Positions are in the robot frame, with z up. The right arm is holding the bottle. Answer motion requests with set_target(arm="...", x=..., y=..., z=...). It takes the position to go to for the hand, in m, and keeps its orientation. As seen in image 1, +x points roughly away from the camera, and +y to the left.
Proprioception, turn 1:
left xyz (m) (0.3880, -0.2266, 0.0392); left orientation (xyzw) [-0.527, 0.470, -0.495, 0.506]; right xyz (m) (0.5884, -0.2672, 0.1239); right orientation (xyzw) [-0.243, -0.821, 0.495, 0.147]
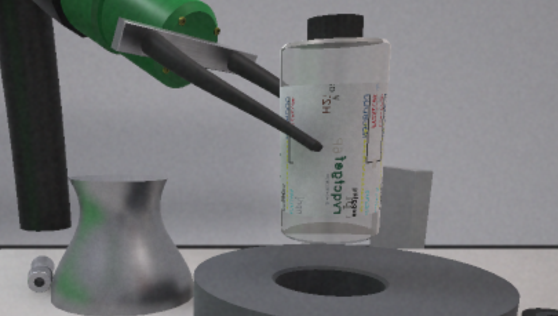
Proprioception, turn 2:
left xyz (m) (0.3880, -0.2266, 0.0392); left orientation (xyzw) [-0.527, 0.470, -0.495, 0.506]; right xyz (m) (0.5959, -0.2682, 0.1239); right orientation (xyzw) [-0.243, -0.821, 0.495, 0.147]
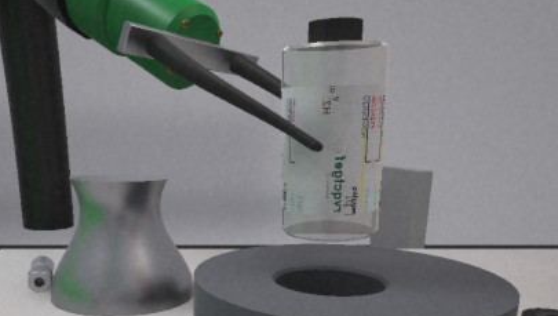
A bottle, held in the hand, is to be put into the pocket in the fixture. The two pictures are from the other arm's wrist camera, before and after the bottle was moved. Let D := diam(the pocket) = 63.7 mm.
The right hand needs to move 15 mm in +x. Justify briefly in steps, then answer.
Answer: Now at (0.5959, -0.2682, 0.1239)
Move by (0.0150, 0.0000, 0.0000)
x: 0.5959 + 0.0150 = 0.6109
y: -0.2682 + 0.0000 = -0.2682
z: 0.1239 + 0.0000 = 0.1239
Answer: set_target(arm="right", x=0.6109, y=-0.2682, z=0.1239)
